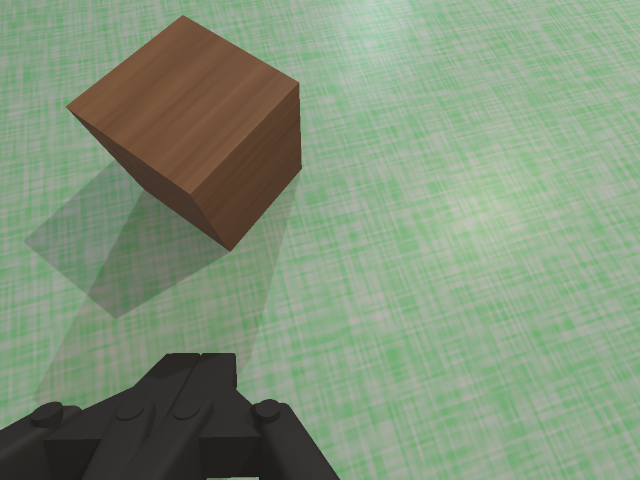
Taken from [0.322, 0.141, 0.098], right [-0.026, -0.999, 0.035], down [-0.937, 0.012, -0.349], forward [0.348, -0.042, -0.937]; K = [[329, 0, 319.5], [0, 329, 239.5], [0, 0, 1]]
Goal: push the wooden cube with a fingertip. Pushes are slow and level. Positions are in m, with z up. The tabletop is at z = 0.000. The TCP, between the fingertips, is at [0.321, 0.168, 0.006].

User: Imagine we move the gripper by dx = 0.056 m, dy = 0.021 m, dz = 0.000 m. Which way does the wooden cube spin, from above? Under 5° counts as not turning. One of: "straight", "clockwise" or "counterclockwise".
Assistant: clockwise

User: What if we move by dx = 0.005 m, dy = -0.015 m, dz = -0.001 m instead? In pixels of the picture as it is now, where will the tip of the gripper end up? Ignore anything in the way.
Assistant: [262, 345]

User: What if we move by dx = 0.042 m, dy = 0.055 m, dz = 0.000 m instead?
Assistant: [27, 223]

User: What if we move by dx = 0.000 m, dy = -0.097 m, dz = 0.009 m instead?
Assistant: [593, 358]

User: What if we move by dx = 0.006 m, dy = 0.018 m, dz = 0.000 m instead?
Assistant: [136, 345]
